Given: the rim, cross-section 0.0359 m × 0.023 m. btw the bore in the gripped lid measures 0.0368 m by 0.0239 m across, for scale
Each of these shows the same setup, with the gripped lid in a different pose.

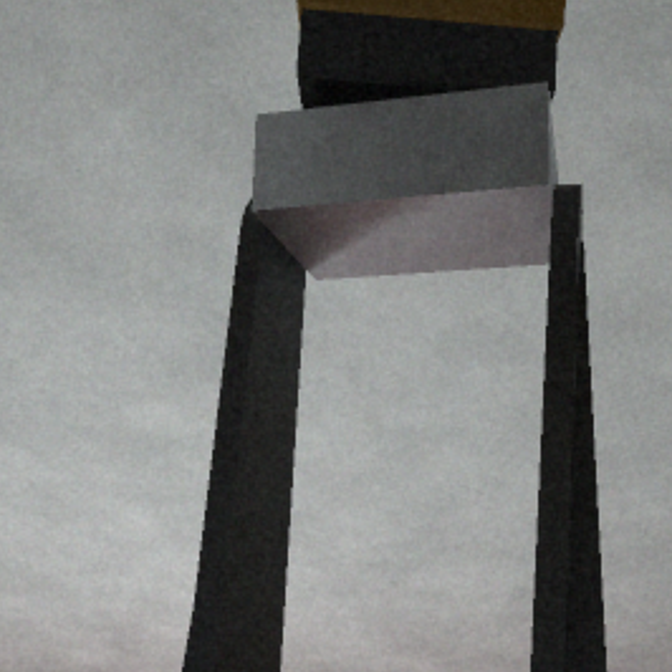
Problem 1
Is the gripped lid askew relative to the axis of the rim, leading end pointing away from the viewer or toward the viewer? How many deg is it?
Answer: 2° away
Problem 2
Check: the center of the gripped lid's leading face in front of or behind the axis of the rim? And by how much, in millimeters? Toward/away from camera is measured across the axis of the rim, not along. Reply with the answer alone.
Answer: 0 mm
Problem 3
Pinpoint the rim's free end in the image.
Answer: [421, 122]
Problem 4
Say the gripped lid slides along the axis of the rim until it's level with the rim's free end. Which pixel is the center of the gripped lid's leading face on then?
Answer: [419, 123]

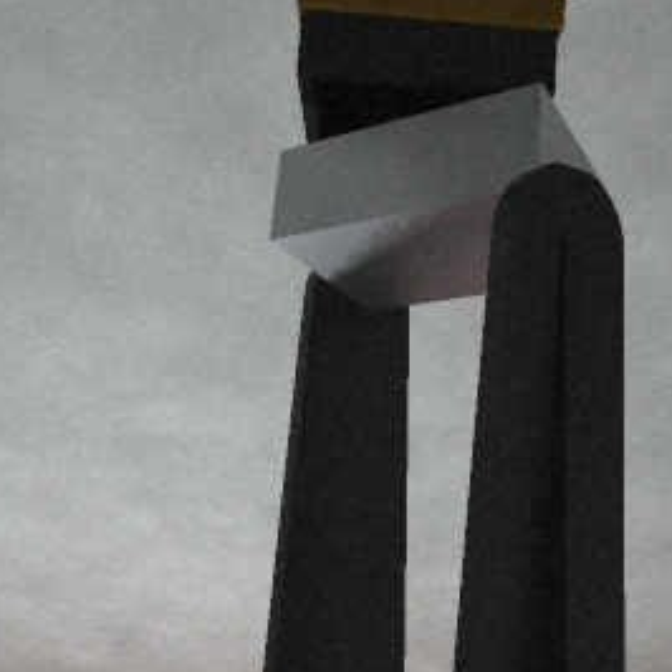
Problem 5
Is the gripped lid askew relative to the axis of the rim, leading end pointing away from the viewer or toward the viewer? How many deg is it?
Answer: 6° away
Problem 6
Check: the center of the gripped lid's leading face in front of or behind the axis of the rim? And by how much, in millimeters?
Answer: 1 mm in front
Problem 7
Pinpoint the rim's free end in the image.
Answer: [421, 122]
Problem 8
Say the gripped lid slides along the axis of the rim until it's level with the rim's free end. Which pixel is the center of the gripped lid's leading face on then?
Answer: [448, 122]

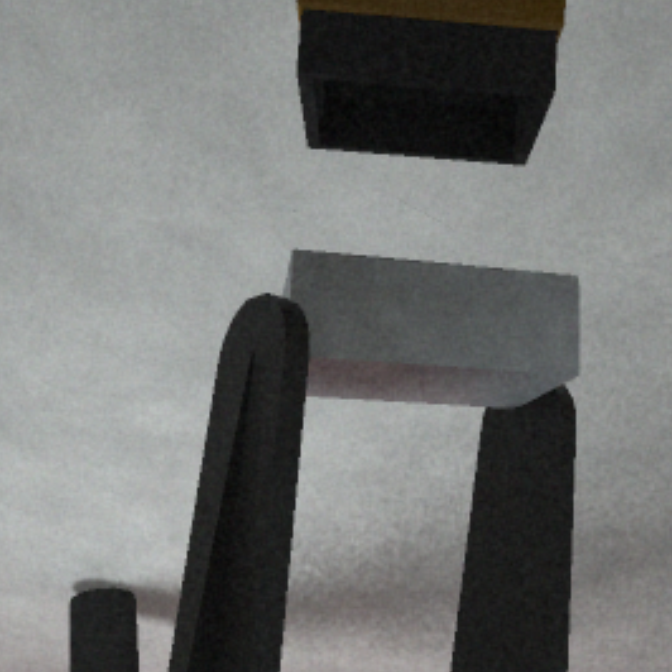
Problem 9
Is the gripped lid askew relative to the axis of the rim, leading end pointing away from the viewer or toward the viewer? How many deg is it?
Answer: 1° away
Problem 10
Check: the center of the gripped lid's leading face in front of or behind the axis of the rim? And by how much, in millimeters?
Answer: 5 mm behind
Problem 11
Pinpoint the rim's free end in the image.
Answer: [421, 122]
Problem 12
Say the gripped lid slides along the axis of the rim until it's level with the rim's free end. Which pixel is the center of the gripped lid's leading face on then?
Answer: [428, 138]

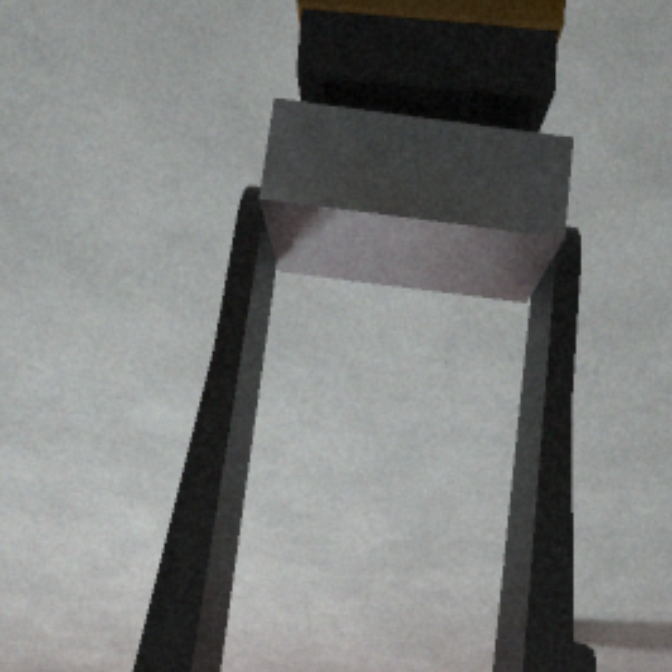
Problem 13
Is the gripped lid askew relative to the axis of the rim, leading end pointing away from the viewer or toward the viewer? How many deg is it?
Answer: 2° away
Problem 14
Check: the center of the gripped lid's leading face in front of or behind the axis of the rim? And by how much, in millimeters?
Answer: 0 mm
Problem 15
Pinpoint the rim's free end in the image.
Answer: [421, 122]
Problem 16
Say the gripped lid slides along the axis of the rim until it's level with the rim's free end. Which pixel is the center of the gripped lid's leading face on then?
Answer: [421, 122]

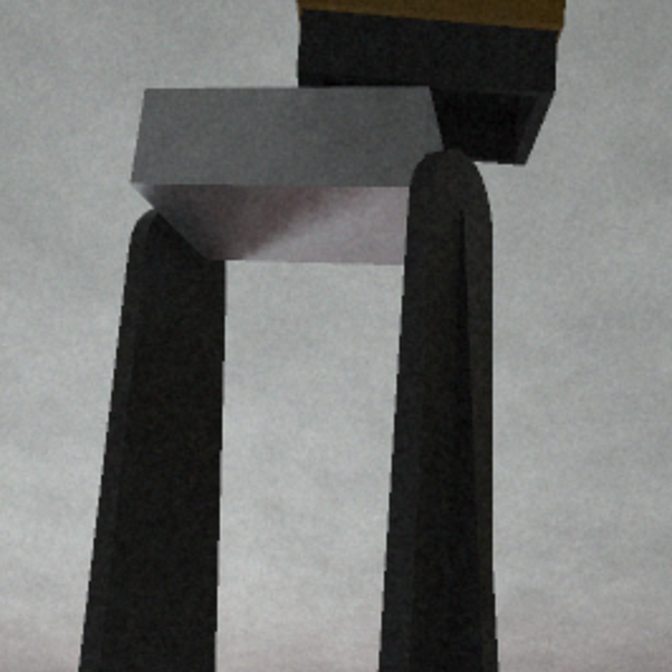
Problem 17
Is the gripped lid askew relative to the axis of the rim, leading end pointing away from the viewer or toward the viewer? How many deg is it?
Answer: 2° away
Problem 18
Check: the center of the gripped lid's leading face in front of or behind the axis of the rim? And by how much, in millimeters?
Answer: 3 mm behind
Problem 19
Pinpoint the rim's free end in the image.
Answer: [421, 122]
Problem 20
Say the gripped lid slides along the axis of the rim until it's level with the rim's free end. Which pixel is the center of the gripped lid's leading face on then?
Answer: [311, 120]

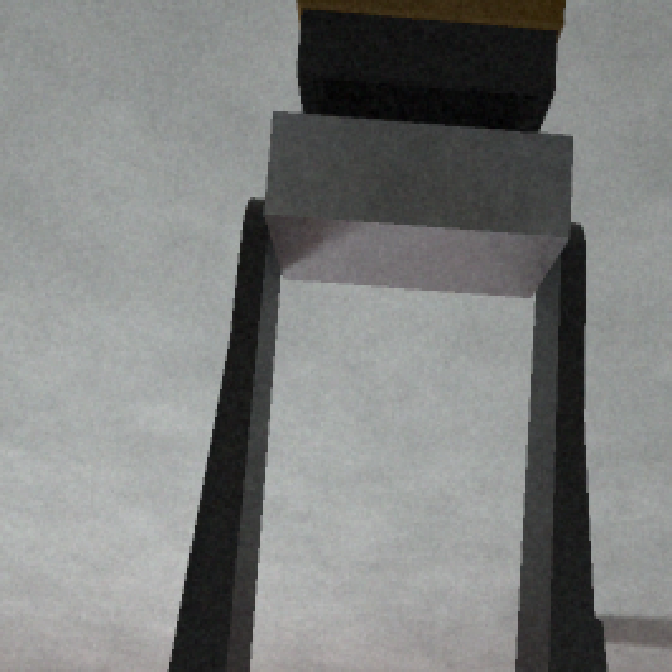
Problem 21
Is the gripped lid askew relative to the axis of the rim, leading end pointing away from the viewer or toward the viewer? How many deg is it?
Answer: 0°
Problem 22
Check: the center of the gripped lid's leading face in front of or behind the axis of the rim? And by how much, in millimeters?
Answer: 0 mm
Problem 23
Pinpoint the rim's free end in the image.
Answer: [421, 122]
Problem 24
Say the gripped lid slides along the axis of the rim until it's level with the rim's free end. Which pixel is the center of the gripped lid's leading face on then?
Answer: [421, 122]

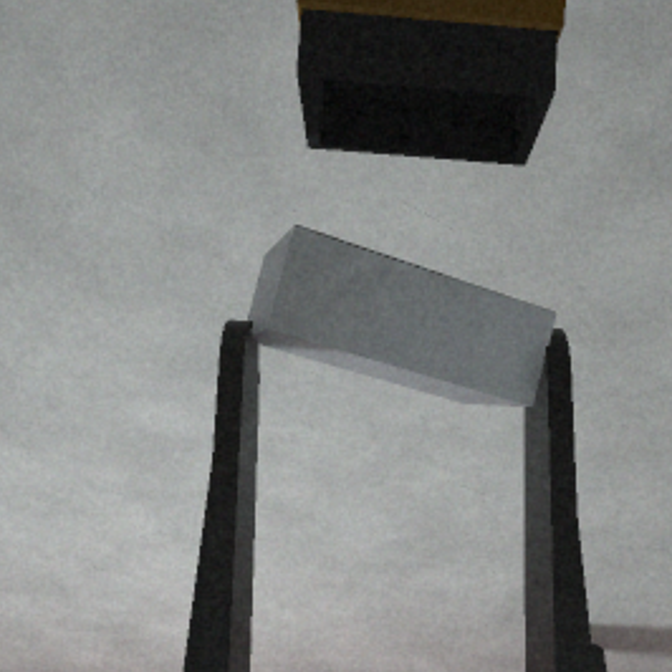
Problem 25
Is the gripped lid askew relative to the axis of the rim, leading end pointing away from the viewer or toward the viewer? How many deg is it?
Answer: 6° toward
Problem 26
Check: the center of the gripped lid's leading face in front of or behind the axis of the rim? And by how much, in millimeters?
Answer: 8 mm behind
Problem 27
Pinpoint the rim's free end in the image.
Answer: [421, 122]
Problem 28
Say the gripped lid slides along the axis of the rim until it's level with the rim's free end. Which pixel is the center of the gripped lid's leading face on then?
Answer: [412, 145]
